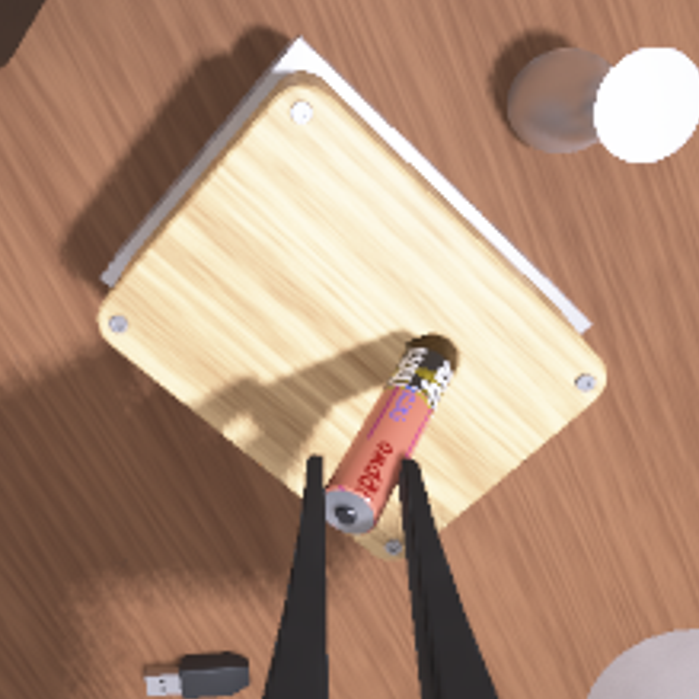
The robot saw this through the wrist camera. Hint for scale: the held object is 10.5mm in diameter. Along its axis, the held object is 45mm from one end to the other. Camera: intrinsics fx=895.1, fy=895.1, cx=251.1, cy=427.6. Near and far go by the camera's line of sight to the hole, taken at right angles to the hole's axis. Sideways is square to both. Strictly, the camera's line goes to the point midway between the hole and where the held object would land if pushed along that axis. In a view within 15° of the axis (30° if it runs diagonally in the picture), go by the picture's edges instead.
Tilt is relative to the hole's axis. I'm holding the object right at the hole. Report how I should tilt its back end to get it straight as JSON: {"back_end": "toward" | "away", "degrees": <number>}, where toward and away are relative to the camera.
{"back_end": "toward", "degrees": 4}
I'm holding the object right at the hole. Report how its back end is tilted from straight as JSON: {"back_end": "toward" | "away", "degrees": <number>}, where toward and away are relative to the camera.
{"back_end": "away", "degrees": 4}
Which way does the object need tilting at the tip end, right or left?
Left
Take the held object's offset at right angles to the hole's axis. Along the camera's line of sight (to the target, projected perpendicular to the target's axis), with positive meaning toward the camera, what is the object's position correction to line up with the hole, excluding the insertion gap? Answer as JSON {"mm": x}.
{"mm": -3.9}
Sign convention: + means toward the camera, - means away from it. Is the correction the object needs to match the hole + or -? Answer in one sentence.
The correction is -.
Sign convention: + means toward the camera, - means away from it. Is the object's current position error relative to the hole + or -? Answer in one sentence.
The error is +.
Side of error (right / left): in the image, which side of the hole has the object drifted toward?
Left
